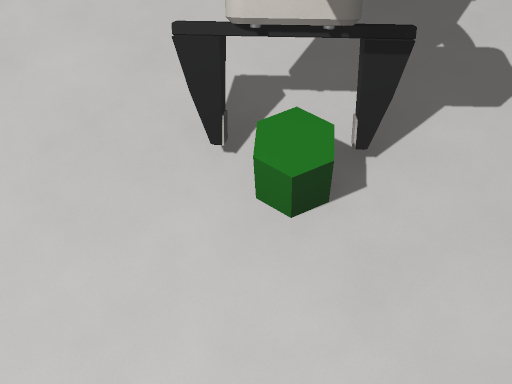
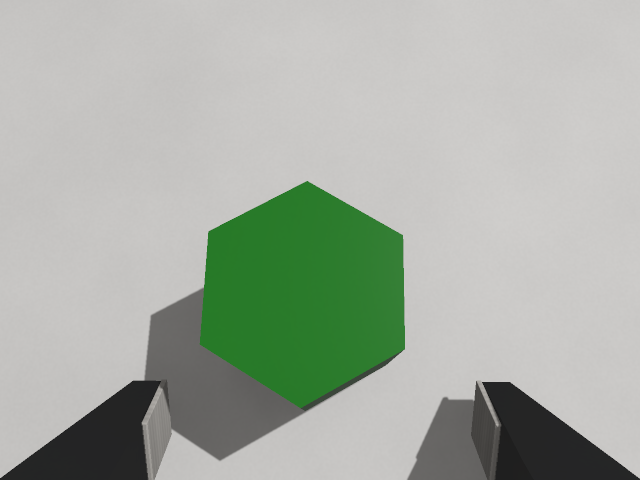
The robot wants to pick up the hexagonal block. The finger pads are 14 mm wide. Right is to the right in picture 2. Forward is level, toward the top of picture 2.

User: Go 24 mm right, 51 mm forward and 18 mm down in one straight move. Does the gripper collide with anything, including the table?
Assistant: Yes
